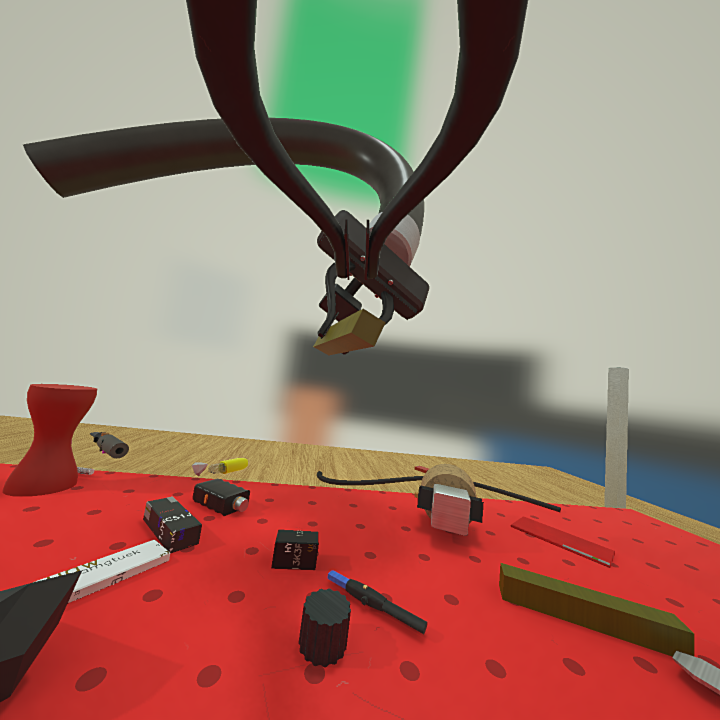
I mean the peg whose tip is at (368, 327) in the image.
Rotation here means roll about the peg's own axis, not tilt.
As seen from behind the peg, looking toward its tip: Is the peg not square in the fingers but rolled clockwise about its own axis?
Yes
